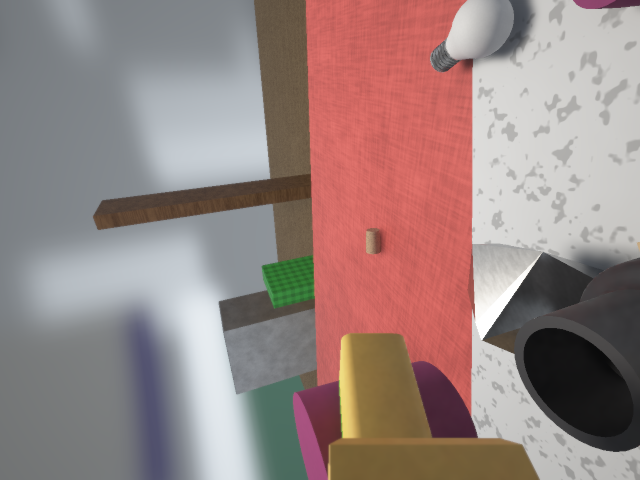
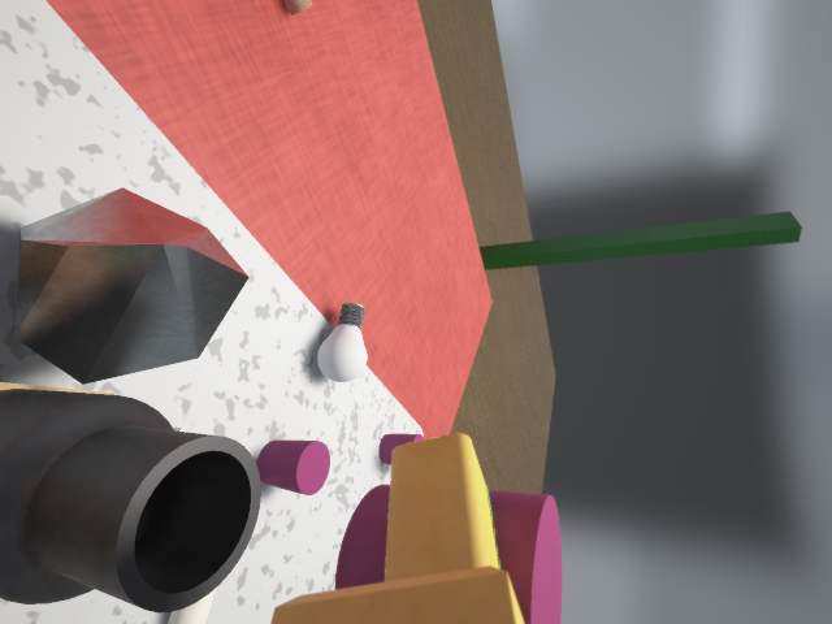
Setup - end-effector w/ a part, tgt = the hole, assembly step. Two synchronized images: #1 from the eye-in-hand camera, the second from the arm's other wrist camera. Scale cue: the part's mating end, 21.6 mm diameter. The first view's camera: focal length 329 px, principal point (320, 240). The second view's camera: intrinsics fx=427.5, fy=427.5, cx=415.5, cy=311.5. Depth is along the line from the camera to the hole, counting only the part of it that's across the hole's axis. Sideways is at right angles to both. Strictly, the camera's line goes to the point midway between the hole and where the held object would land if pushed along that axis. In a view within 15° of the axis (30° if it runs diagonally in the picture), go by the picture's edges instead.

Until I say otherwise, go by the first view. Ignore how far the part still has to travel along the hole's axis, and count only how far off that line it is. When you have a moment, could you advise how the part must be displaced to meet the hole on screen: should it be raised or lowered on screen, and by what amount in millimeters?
Lowered, 3.1 mm

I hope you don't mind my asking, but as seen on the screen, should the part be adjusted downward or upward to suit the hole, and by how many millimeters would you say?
Downward, 3.1 mm
